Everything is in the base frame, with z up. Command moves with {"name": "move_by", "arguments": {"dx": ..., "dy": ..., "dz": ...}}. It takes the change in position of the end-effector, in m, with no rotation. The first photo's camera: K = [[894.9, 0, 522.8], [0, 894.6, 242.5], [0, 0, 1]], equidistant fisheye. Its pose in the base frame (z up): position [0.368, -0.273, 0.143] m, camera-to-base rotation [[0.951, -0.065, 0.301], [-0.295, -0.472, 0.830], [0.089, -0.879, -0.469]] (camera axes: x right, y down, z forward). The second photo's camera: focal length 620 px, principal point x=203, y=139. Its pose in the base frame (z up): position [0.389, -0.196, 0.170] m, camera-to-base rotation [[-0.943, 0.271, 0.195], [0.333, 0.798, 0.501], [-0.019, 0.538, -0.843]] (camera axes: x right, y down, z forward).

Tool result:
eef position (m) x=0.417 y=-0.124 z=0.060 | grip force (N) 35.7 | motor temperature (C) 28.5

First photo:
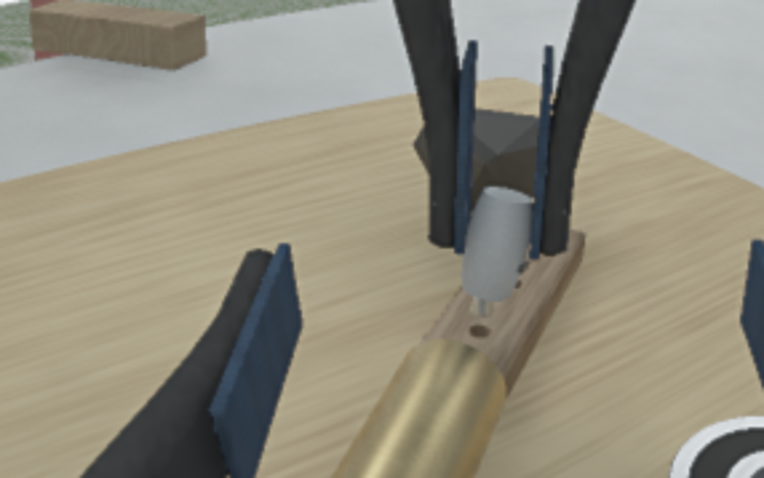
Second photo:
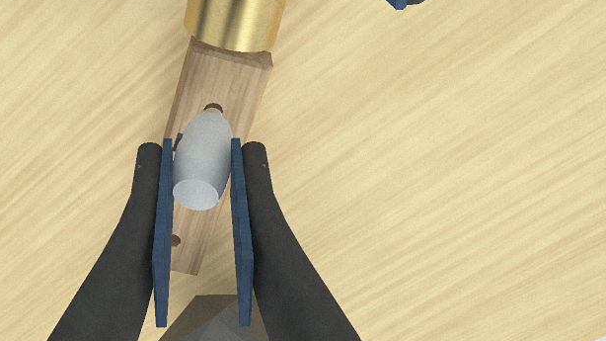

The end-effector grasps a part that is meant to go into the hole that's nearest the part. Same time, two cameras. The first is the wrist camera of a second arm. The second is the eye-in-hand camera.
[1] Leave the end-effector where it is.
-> {"name": "move_by", "arguments": {"dx": 0.000, "dy": 0.000, "dz": 0.000}}

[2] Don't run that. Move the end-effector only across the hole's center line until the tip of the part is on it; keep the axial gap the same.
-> {"name": "move_by", "arguments": {"dx": 0.001, "dy": 0.003, "dz": 0.000}}
